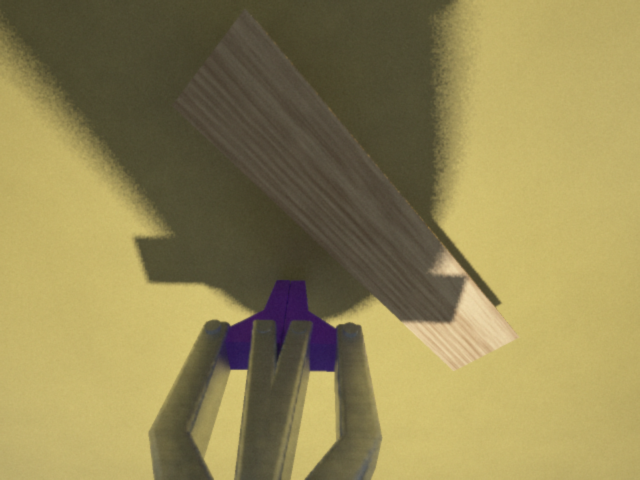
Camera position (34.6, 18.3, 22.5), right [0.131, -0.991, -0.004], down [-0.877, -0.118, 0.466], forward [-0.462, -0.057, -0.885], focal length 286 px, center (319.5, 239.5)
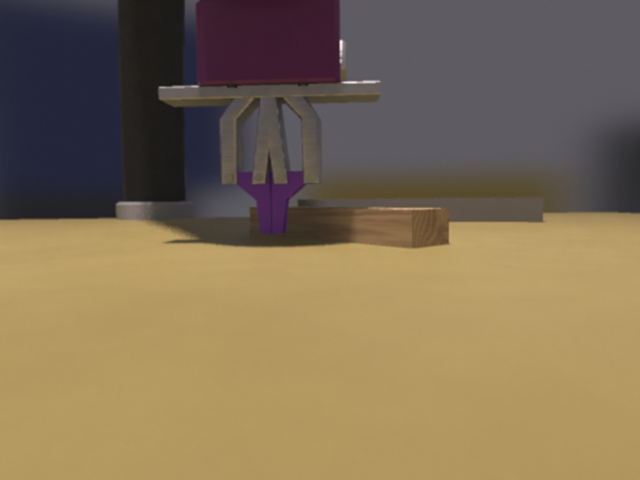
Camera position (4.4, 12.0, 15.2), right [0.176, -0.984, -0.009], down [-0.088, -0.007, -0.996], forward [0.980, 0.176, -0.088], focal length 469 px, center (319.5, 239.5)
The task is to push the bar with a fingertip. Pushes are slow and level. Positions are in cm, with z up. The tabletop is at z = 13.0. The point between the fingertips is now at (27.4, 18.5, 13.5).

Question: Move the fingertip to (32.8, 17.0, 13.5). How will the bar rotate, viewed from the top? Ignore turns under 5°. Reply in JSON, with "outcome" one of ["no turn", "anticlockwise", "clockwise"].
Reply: {"outcome": "clockwise"}

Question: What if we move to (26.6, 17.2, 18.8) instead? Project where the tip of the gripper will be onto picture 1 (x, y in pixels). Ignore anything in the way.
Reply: (321, 462)

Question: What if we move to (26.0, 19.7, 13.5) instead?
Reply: (258, 315)
